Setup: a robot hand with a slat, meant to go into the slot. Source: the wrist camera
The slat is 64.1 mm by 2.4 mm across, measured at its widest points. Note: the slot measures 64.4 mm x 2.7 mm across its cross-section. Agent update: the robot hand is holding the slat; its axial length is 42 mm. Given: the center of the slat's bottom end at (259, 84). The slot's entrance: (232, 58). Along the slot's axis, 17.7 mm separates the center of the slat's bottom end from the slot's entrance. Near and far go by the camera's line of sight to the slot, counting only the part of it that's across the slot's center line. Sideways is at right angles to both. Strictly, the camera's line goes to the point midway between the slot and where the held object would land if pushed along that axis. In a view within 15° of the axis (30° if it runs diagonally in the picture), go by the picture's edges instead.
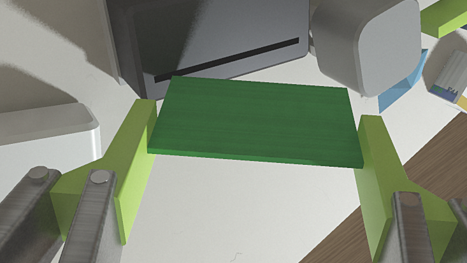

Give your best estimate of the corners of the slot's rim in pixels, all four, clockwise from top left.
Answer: (154, 76), (298, 37), (298, 43), (155, 83)

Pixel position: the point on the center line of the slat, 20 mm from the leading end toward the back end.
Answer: (257, 115)

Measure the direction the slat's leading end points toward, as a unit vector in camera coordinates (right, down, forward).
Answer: [0.05, -0.59, 0.81]

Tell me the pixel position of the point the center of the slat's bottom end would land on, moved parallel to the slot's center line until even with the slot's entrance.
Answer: (235, 68)

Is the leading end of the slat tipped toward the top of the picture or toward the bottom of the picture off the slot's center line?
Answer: Up

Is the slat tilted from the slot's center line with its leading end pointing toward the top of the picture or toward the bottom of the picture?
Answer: Up

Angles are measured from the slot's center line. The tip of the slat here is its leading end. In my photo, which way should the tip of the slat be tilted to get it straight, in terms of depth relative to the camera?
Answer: Toward the camera

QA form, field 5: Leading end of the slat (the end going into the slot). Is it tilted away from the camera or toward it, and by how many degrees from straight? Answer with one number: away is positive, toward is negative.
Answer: 23°

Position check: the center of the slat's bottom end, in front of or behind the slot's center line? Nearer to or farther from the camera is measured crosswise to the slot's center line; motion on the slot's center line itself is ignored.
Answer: Behind

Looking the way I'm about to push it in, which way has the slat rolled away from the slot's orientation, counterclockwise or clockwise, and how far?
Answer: Clockwise, 4°.

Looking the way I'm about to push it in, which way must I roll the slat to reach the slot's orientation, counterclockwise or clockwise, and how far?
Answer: Counterclockwise, 4°.

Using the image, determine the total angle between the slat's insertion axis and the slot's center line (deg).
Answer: 34
